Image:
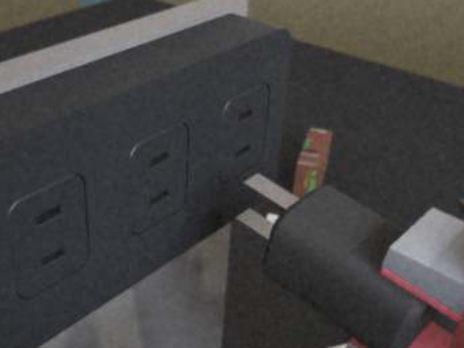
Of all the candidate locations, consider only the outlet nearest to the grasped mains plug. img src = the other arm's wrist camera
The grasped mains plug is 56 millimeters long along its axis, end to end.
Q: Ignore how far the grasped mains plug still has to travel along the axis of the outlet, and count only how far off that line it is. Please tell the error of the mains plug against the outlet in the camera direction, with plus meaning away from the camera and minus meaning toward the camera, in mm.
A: +9.7 mm

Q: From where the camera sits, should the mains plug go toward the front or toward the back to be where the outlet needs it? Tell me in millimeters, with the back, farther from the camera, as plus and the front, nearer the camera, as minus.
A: -9.7 mm

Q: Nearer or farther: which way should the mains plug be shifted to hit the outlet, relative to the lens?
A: Nearer

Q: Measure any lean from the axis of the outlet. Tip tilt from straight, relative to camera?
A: 5° toward the camera.

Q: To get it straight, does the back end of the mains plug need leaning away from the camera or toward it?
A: Toward the camera

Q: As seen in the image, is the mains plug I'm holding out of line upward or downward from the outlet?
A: upward

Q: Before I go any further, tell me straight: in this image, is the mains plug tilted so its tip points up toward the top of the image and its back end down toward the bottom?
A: Yes

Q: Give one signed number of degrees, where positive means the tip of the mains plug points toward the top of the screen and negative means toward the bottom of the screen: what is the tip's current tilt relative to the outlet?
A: 7

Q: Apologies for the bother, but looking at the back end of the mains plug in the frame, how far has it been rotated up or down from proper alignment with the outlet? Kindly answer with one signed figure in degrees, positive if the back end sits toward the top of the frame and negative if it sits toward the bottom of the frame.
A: -7°
